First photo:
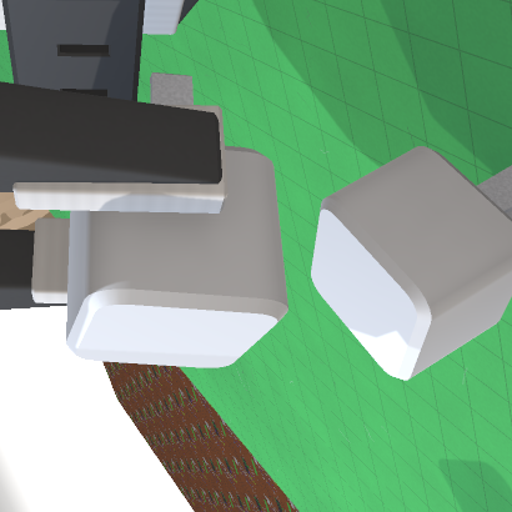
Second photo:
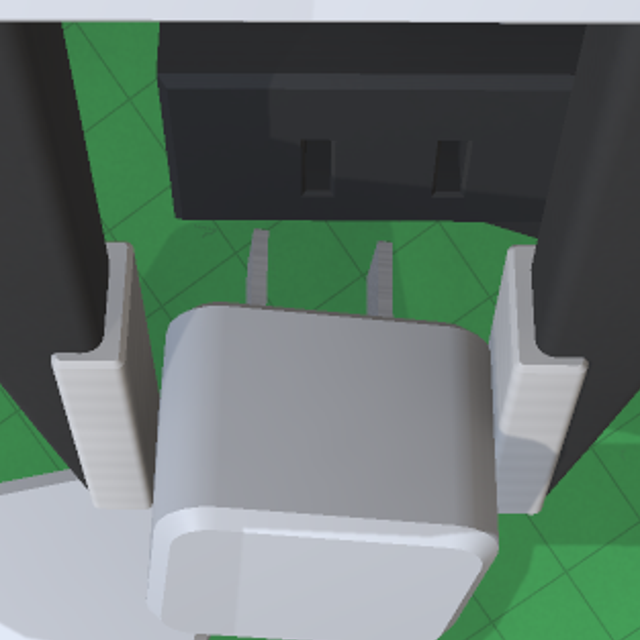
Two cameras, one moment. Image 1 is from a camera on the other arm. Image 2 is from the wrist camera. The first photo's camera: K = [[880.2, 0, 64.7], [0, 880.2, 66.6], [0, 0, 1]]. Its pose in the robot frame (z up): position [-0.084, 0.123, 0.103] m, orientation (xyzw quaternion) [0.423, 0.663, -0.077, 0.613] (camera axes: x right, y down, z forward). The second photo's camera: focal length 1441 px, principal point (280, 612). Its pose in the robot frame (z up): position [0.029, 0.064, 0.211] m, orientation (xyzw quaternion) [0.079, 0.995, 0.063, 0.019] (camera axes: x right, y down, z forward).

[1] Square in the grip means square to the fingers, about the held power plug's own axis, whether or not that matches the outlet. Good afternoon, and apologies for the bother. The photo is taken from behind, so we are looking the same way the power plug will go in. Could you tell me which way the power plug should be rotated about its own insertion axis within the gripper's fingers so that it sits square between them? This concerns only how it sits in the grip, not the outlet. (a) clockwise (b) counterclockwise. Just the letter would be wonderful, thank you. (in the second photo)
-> b

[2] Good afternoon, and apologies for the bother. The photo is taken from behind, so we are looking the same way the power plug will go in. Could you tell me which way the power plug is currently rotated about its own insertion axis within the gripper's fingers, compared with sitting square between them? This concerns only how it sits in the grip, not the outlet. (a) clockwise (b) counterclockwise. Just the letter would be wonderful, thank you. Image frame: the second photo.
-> a

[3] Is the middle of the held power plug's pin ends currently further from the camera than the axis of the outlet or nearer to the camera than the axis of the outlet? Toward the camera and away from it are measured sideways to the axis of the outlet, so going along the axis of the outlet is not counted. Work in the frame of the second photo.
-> Further

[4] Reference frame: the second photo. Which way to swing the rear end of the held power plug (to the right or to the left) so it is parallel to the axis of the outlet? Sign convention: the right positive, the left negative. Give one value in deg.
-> 0

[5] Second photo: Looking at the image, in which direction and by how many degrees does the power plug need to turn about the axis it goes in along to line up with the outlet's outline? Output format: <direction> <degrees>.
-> counterclockwise 8

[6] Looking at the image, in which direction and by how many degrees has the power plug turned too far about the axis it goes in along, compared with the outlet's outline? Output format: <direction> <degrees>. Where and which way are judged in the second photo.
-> clockwise 8
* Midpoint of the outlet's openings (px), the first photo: (84, 73)
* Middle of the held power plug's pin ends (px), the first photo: (162, 95)
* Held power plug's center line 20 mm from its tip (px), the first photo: (165, 211)
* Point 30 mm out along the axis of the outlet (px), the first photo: (79, 258)
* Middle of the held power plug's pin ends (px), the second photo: (318, 251)
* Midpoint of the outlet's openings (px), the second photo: (384, 169)
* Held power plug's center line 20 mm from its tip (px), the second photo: (316, 418)
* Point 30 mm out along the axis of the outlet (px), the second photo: (386, 443)
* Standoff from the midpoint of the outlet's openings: 0 mm
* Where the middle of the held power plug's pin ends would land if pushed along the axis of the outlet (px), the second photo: (318, 250)
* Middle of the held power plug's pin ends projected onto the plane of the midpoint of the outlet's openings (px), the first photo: (162, 94)
